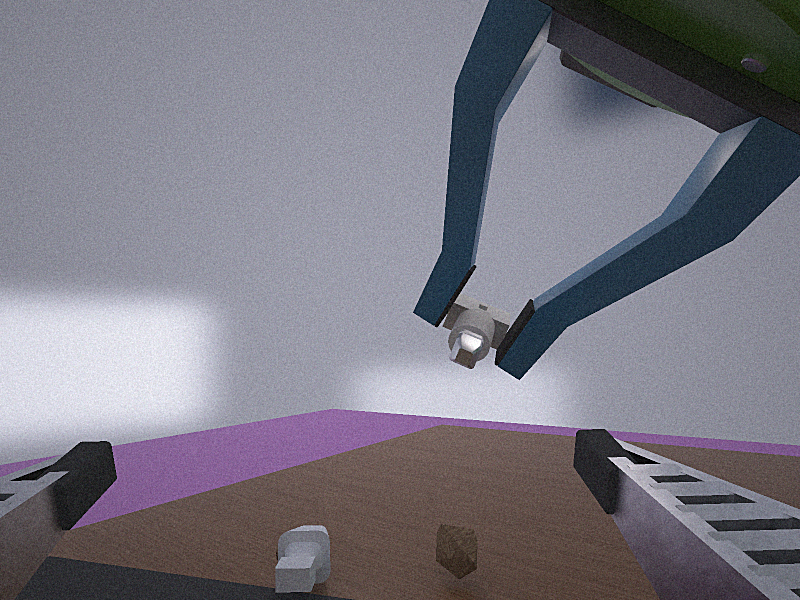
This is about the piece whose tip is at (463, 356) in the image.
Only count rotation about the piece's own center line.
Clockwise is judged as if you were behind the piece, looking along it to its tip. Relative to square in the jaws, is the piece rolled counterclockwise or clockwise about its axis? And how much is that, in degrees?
10° clockwise

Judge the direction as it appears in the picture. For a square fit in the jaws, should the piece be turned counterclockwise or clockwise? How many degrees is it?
10° clockwise
